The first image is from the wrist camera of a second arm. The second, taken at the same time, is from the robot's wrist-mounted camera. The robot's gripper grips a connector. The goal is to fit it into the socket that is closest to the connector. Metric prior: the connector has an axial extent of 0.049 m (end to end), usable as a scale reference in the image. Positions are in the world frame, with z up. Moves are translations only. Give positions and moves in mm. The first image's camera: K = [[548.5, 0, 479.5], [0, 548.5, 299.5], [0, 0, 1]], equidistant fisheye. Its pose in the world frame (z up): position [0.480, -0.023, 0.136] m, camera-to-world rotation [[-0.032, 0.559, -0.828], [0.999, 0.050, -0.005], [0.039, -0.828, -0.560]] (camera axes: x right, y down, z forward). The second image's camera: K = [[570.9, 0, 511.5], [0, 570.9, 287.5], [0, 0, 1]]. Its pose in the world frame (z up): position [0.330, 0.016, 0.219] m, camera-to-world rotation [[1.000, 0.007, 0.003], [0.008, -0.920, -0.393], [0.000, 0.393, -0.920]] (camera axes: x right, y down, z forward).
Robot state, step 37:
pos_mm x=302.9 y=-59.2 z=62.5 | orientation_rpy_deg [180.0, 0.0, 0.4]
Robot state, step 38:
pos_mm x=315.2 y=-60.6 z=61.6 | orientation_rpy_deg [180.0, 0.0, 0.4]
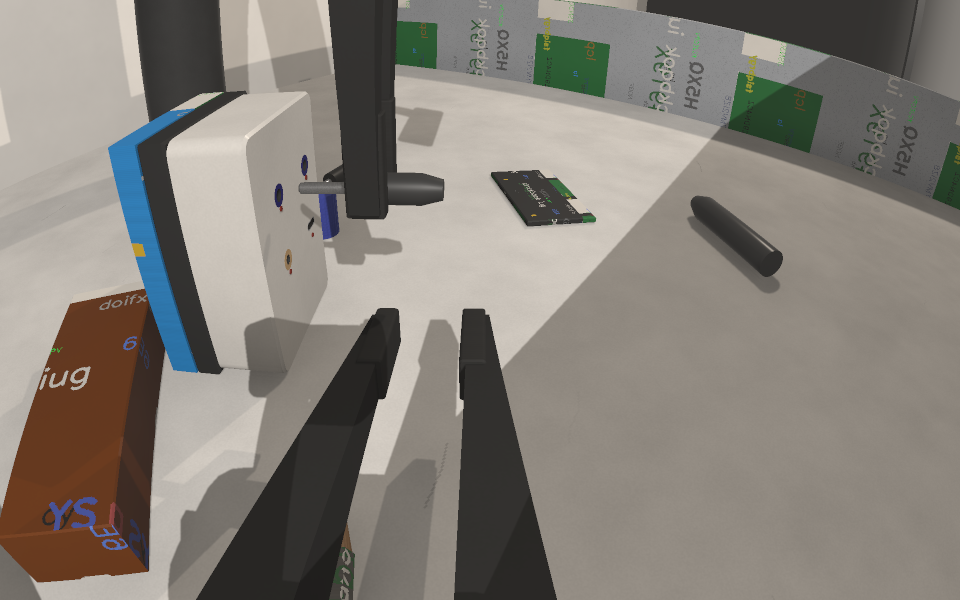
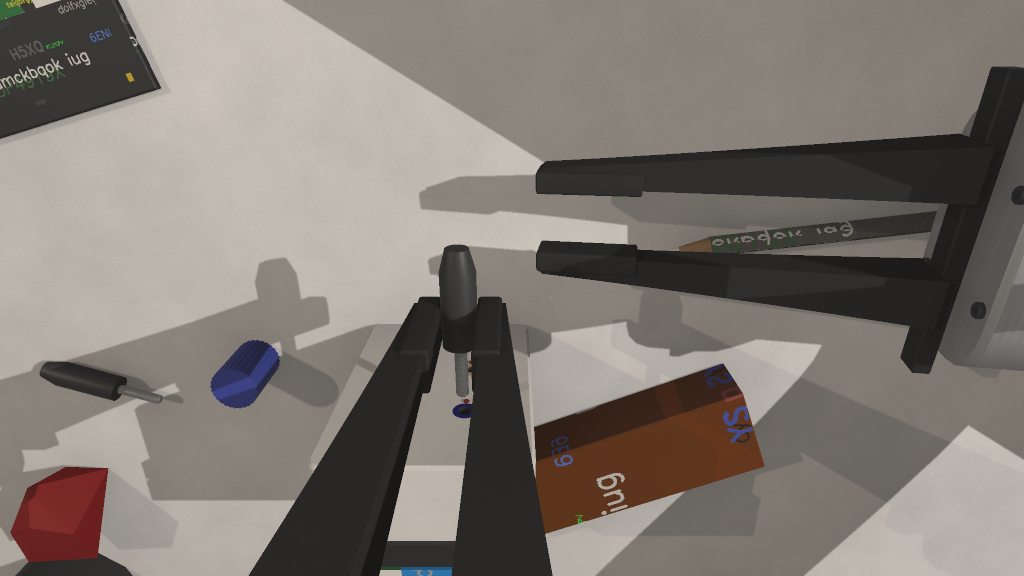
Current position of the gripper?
x=315.2 y=-60.6 z=61.6

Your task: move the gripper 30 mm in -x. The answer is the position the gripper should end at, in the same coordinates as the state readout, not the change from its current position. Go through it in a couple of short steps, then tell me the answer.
Now at x=315.2 y=-60.6 z=61.6
Move by x=-30.0 y=0.0 z=0.0
x: 315.2 - 30.0 = 285.2
y: -60.6 + 0.0 = -60.6
z: 61.6 + 0.0 = 61.6
Final answer: x=285.2 y=-60.6 z=61.6

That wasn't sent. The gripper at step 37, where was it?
x=302.9 y=-59.2 z=62.5
